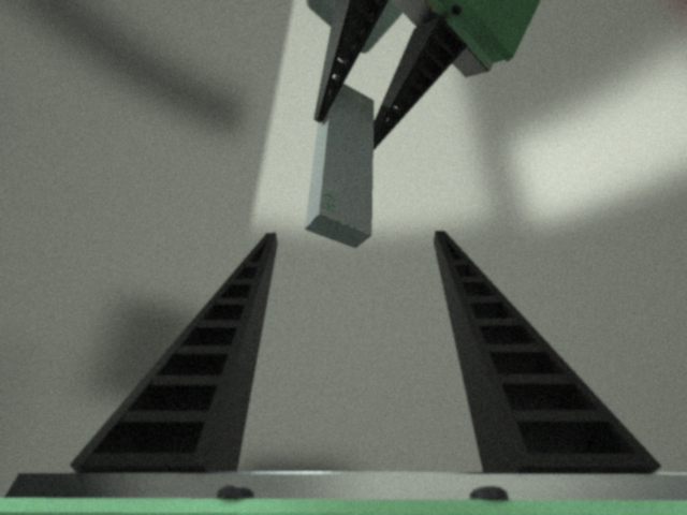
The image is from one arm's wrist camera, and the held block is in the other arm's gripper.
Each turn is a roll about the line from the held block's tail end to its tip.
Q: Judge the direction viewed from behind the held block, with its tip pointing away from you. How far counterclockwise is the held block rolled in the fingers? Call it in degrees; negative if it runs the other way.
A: -9
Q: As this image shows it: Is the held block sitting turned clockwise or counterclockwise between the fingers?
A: counterclockwise
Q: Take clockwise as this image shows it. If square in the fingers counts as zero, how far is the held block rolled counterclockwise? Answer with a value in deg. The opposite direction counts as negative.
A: +9
